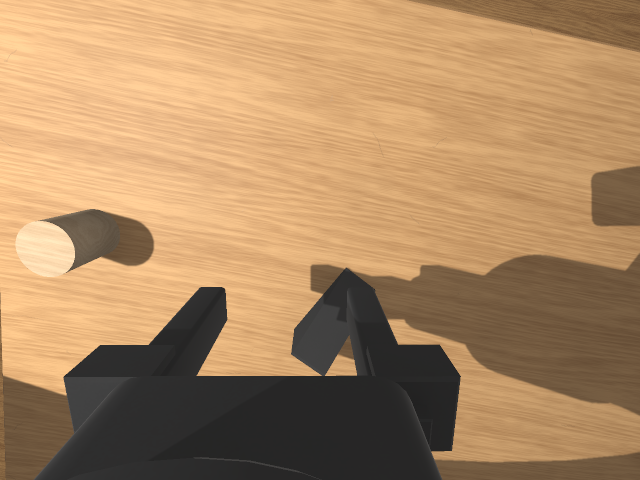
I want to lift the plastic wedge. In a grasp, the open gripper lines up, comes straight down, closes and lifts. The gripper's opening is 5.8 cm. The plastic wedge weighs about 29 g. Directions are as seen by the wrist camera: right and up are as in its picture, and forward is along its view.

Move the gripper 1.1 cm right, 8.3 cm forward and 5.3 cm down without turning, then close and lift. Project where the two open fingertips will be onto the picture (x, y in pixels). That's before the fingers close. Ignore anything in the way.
[272, 355] and [352, 355]

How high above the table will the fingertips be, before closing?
1.3 cm

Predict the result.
It slips out as the fingers close.

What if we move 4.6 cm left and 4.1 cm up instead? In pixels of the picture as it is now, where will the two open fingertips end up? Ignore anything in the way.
[130, 219] and [251, 220]

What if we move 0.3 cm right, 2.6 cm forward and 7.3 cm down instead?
[243, 427] and [347, 427]

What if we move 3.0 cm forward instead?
[241, 294] and [342, 294]

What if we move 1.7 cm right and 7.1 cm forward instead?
[279, 285] and [363, 285]

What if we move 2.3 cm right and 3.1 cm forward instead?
[280, 294] and [381, 294]

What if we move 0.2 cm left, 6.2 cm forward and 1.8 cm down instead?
[249, 314] and [337, 314]
